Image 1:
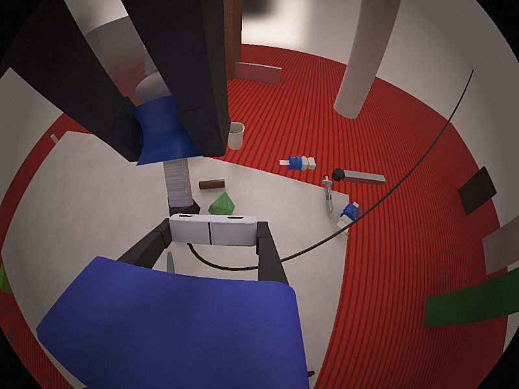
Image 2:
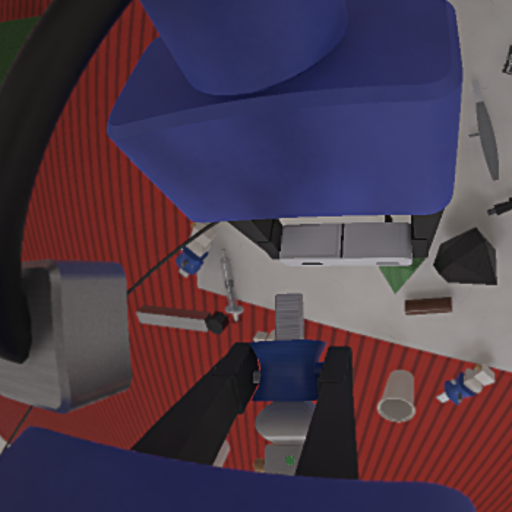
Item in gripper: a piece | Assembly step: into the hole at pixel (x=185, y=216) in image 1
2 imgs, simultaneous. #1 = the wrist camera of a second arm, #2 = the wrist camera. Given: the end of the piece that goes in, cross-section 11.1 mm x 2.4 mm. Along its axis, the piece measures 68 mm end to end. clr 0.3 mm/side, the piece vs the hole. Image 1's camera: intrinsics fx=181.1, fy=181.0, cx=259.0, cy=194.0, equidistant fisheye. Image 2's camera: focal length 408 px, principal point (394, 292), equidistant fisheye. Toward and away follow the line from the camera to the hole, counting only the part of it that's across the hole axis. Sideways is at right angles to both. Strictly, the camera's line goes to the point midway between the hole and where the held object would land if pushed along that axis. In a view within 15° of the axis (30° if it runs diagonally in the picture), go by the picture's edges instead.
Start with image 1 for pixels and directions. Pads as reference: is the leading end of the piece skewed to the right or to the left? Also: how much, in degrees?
Right, 4°
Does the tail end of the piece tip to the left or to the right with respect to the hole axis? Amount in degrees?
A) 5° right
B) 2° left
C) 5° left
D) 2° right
C
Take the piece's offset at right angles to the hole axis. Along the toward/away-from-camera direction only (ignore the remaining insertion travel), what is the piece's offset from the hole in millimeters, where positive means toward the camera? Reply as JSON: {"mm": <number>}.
{"mm": 74.6}
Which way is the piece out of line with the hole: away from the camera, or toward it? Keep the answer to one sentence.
It is out of line toward the camera.
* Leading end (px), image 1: (180, 205)
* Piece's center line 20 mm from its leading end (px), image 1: (173, 155)
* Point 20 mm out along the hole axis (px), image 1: (183, 192)
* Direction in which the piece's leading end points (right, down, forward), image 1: [0.07, 0.97, 0.23]
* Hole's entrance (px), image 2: (387, 263)
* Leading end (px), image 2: (288, 294)
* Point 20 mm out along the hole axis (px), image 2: (386, 300)
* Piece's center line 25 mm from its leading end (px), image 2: (289, 361)
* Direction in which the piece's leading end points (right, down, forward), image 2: [-0.06, -0.98, 0.20]
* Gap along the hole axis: 28.3 mm
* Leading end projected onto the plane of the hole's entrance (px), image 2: (293, 222)
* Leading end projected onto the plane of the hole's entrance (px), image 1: (189, 266)
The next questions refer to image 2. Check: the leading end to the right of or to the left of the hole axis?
Left
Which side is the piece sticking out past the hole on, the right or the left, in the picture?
left
